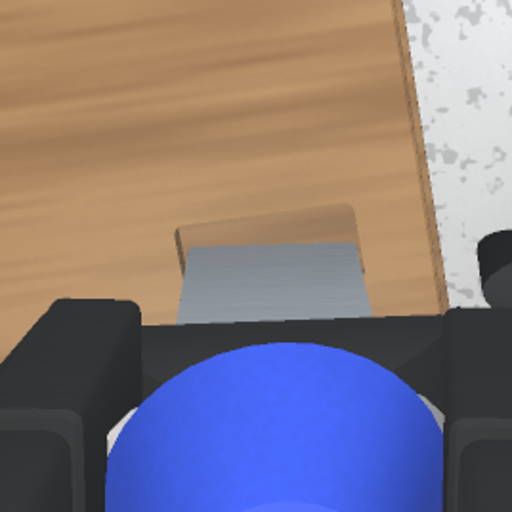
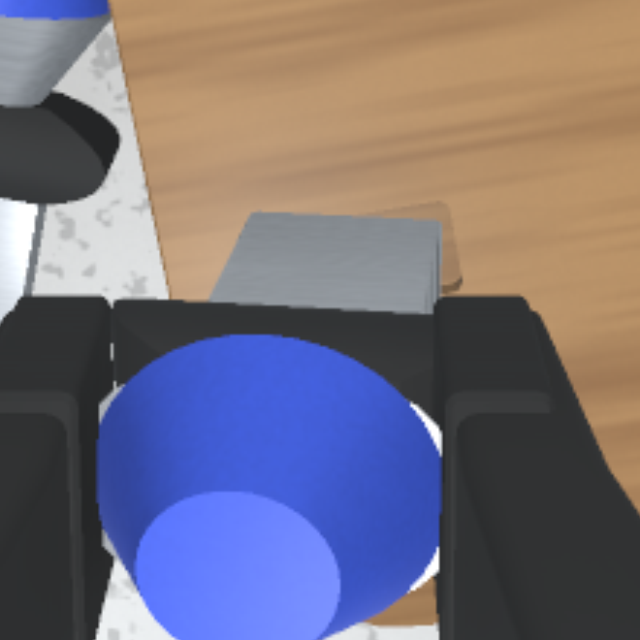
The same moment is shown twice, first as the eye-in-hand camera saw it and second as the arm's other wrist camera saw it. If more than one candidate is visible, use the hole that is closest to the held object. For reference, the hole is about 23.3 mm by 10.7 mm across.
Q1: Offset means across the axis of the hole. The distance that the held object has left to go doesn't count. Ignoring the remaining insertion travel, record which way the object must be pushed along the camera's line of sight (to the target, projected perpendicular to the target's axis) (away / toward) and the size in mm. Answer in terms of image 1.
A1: Toward, 1.9 mm
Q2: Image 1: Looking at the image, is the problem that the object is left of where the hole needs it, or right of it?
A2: It's right of it.
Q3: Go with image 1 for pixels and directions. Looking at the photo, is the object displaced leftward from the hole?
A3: No
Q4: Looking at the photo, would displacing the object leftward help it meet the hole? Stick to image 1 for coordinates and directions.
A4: Yes
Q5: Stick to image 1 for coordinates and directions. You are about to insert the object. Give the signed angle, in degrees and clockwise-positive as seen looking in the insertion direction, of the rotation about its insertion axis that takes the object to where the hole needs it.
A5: -10°
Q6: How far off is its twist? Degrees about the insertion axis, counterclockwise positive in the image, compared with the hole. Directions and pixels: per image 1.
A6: -10
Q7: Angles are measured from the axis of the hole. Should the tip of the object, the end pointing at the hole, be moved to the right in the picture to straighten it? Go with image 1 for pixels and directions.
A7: Yes
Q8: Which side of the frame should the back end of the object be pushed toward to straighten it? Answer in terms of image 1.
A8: Left
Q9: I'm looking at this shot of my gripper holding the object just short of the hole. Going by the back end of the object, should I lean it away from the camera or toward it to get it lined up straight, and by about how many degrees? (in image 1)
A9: Away from the camera, 5°
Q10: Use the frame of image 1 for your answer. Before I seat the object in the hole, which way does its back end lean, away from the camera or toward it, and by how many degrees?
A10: Toward the camera, by 5 degrees.
